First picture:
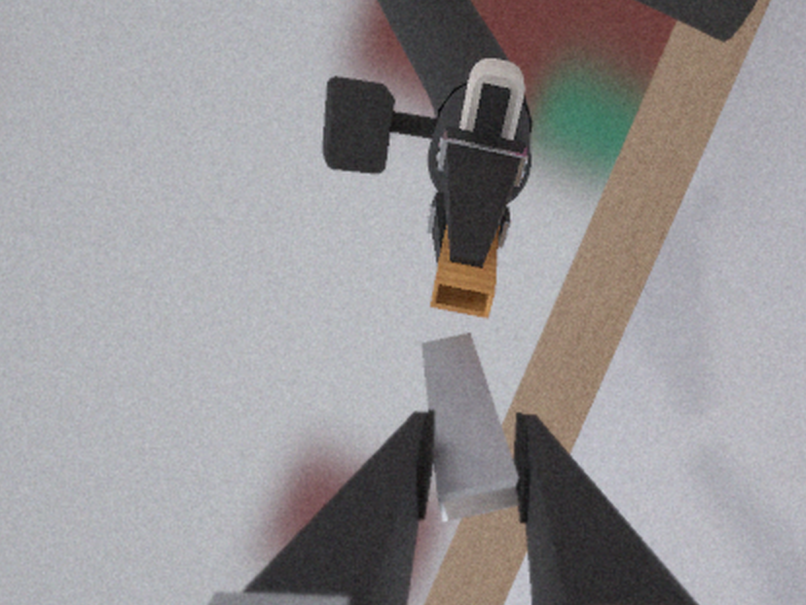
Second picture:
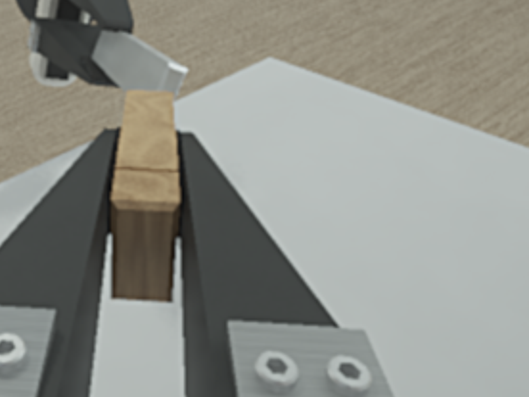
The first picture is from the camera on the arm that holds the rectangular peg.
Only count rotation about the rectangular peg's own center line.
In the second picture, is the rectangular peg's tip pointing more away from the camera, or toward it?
toward
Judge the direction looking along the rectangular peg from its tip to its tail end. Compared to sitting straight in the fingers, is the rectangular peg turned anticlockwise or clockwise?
clockwise
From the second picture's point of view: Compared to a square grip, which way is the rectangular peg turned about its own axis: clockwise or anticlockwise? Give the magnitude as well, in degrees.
12 deg clockwise
